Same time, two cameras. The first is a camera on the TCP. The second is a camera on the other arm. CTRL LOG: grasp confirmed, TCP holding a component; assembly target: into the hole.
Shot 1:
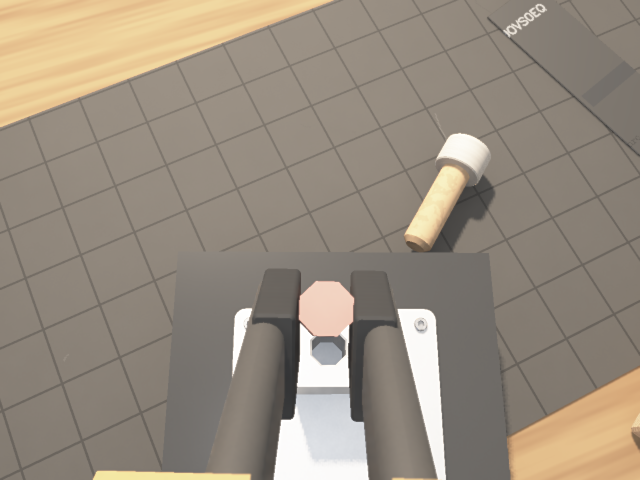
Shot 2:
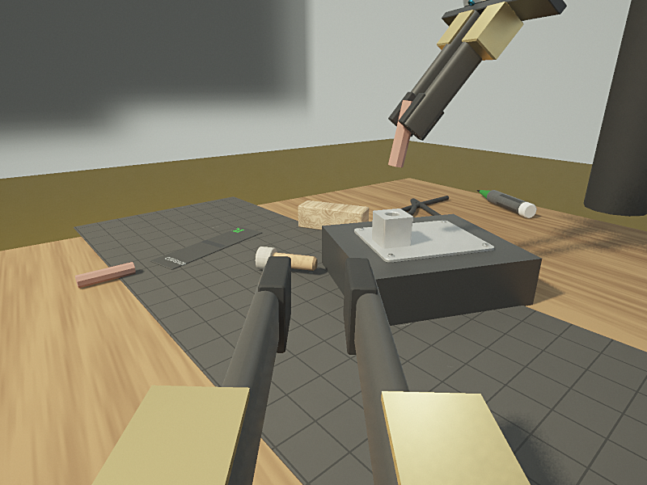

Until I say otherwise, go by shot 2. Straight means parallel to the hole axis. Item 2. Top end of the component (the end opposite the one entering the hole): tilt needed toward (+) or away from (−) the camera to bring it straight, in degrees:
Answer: 4°
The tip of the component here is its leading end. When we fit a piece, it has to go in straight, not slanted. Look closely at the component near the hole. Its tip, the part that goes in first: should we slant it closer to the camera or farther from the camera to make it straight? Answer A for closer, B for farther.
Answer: B
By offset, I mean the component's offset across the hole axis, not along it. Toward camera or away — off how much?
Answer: 3.6 mm toward the camera.
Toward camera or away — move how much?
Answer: 3.6 mm away from the camera.
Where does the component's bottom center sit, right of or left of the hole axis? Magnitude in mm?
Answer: Right, 0.1 mm
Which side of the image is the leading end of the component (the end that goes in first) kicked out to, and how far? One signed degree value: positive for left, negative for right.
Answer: 10°
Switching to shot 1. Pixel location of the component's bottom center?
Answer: (320, 316)
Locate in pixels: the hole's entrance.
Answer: (328, 347)
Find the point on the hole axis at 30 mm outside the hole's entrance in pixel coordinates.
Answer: (333, 327)
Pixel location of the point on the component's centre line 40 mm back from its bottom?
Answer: (325, 309)
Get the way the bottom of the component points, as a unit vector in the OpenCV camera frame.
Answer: [-0.02, 0.15, 0.99]
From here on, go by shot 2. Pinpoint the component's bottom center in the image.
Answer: (395, 165)
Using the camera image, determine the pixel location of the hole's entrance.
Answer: (392, 213)
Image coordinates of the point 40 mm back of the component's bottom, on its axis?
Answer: (409, 107)
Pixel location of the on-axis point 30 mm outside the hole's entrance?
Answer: (394, 174)
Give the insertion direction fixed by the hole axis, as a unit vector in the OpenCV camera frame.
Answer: [0.01, 0.94, 0.35]
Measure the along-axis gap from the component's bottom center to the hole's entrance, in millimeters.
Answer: 36.5 mm
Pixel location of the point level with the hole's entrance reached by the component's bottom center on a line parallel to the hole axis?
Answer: (392, 215)
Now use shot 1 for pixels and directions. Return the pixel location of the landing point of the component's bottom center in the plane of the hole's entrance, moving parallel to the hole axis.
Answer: (317, 342)
